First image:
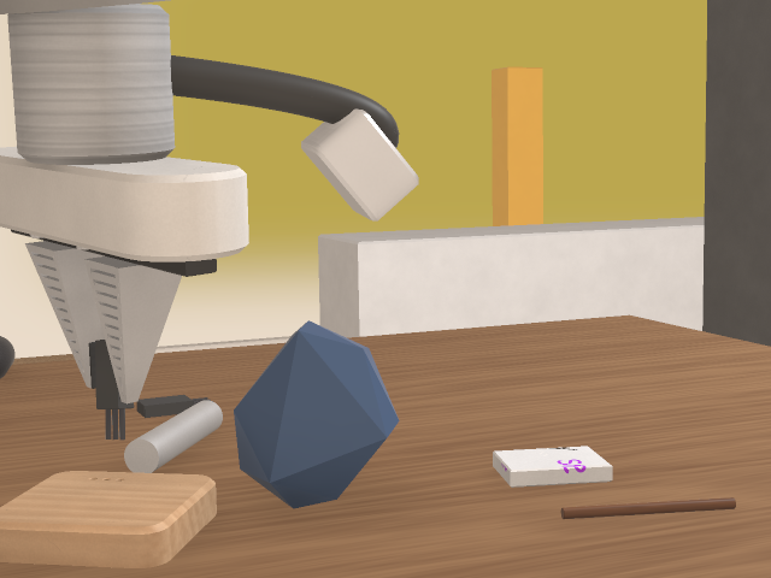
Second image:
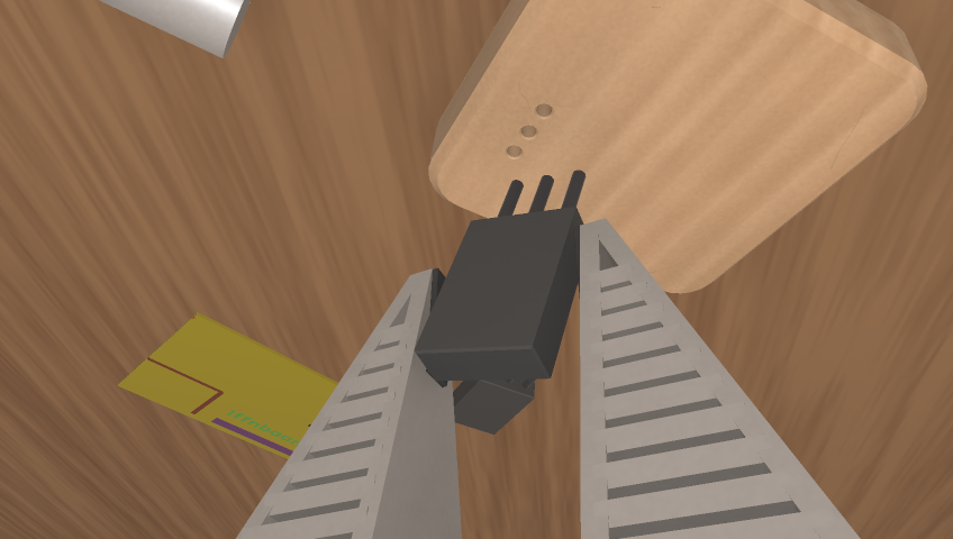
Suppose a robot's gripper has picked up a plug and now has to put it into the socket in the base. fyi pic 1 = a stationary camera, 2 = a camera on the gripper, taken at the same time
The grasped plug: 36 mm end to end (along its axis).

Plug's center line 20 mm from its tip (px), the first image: (114, 382)

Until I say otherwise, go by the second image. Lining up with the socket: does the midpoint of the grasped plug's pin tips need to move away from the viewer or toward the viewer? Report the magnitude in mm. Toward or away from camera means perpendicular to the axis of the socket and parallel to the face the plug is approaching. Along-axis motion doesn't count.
Away, 3.5 mm
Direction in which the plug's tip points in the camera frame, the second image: [0.29, -0.71, 0.64]
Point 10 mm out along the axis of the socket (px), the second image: (525, 173)
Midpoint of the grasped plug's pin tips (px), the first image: (115, 439)
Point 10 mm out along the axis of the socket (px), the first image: (105, 451)
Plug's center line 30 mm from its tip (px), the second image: (492, 331)
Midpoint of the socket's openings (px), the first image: (106, 479)

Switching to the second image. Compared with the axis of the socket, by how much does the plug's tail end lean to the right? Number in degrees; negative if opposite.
-11

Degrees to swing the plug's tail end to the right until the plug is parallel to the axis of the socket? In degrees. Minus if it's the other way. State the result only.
11
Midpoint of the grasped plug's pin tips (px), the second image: (547, 180)

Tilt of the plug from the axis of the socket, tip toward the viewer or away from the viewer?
Away

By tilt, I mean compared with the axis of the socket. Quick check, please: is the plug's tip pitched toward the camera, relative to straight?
No
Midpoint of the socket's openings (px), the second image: (528, 132)
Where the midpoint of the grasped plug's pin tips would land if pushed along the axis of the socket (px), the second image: (550, 117)
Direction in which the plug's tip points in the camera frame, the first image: [0.04, 1.00, -0.08]
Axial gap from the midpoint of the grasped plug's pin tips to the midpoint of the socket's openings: 15.0 mm

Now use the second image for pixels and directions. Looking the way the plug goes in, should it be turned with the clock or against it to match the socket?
Against it
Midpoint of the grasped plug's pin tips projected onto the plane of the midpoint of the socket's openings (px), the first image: (117, 480)

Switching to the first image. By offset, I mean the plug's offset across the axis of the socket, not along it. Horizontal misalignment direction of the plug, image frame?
right

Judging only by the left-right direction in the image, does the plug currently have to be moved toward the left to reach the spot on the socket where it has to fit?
Yes
